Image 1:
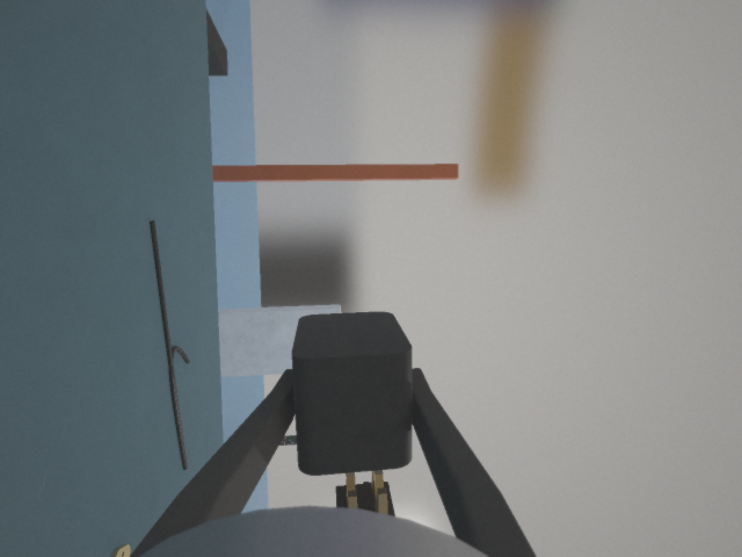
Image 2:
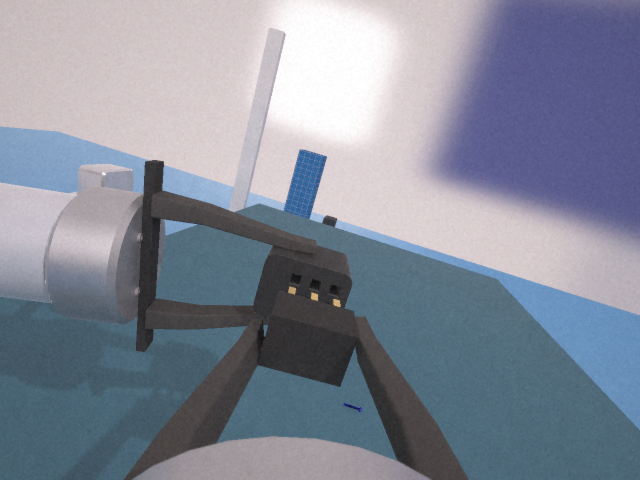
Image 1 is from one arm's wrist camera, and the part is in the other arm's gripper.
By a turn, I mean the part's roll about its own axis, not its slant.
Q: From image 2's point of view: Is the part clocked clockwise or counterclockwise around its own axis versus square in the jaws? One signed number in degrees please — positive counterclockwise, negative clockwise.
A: -18.5

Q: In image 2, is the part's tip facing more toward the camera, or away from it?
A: Away
